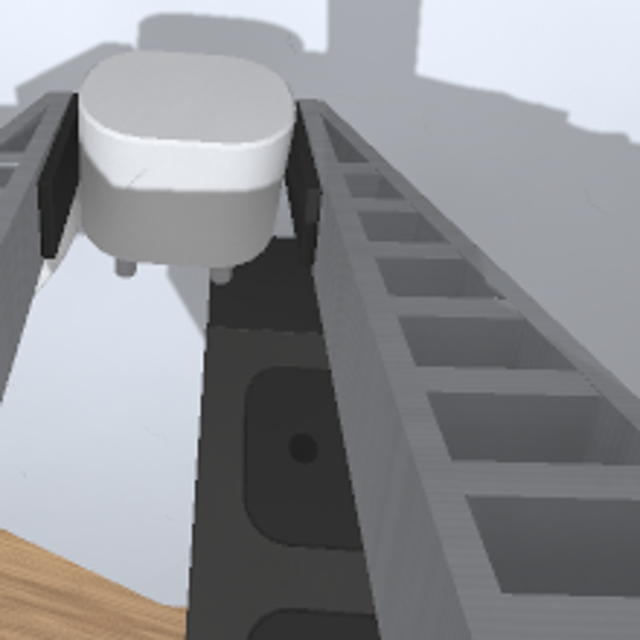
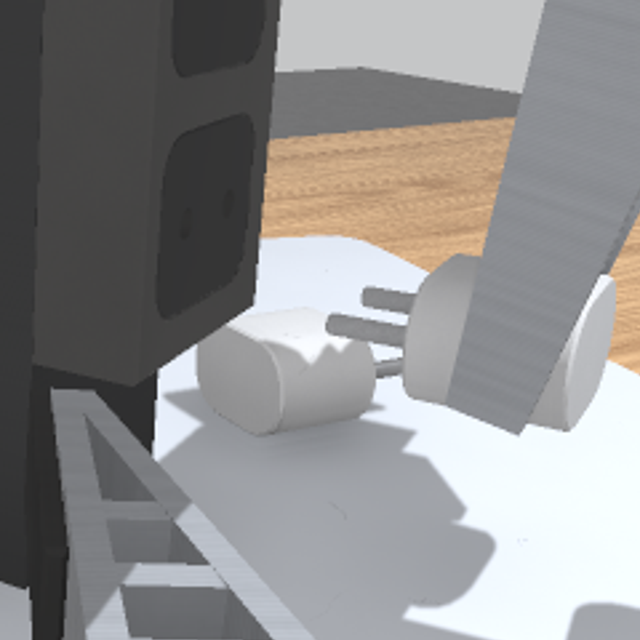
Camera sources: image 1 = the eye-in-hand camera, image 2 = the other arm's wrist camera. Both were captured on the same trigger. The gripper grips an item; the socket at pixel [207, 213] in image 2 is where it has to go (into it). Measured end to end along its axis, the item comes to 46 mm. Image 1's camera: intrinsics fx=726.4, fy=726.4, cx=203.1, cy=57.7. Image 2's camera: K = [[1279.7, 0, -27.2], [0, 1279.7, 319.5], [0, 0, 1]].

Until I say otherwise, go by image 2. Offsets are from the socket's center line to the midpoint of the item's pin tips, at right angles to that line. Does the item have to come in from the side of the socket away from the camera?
Yes
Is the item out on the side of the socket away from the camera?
Yes
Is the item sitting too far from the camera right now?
Yes
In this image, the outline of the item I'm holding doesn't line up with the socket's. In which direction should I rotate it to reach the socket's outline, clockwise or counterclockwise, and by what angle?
Clockwise, 3°.
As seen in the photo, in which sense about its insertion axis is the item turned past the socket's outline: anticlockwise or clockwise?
anticlockwise
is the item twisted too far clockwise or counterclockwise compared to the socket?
counterclockwise
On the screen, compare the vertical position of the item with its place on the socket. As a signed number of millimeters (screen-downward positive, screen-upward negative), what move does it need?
-13.5 mm
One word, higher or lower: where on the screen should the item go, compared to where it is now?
higher
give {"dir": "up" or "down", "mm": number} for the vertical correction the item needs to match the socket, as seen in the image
{"dir": "up", "mm": 13.5}
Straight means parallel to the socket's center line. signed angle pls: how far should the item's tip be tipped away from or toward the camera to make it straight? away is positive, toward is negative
-4°
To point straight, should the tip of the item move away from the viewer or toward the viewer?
toward
